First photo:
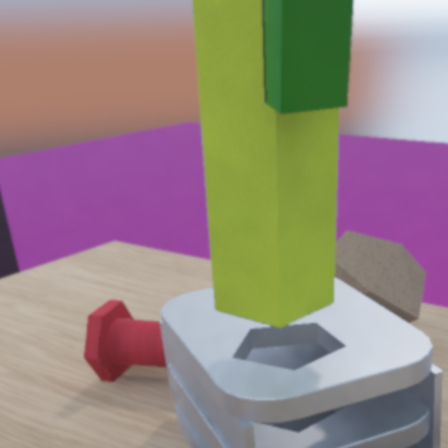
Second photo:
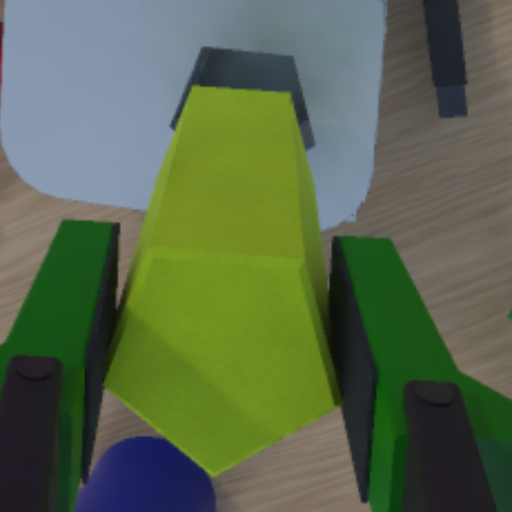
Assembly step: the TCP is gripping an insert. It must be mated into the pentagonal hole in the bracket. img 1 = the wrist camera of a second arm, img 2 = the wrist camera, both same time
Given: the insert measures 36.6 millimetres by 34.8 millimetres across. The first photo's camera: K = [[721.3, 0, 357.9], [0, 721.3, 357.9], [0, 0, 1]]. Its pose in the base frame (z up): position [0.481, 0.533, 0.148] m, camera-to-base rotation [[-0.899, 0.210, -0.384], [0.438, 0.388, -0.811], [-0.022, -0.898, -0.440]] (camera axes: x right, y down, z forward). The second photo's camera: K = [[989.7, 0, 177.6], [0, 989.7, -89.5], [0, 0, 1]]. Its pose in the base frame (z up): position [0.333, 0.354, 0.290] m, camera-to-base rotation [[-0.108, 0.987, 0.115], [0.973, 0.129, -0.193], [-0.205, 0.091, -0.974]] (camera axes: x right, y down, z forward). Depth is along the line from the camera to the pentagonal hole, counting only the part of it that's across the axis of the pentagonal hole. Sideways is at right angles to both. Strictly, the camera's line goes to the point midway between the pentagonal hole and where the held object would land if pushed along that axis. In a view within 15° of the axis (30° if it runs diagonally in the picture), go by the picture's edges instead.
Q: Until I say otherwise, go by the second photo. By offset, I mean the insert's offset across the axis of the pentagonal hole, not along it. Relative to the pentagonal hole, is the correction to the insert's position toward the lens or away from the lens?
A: Toward the lens
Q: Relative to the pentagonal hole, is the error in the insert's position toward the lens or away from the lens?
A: Away from the lens
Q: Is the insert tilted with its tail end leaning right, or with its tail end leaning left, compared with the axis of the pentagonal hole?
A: right
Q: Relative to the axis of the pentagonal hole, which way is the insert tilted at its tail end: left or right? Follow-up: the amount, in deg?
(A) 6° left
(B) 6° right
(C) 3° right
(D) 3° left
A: B
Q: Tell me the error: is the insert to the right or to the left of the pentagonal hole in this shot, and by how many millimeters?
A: To the right, 2.8 millimeters
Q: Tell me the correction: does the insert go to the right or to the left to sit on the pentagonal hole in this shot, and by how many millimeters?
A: To the left, 2.8 millimeters
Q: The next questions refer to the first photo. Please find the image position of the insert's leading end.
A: [273, 300]
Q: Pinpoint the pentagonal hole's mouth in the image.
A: [288, 344]
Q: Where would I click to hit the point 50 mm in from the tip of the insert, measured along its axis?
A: [269, 140]
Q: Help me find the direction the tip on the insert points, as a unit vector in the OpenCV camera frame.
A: [-0.04, 0.85, 0.53]
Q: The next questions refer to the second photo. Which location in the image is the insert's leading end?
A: [237, 152]
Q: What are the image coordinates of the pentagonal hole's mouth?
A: [243, 112]
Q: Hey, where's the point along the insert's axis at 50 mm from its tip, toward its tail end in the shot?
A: [229, 243]
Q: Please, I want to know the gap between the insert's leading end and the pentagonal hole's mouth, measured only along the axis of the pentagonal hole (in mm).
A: 16.7 mm
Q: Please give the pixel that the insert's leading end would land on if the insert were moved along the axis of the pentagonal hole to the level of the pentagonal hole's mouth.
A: [247, 130]
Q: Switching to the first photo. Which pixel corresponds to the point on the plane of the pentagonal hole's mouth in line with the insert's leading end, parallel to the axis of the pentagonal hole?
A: [277, 348]
